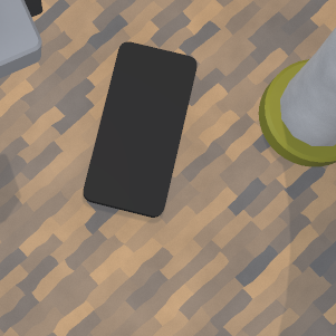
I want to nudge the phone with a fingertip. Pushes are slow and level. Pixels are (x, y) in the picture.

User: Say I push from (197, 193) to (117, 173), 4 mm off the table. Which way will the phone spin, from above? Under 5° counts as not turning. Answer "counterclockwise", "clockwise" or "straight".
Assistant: clockwise

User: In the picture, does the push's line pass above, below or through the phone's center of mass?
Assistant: Below it

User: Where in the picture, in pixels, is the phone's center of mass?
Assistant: (140, 128)

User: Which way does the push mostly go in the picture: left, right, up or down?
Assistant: left
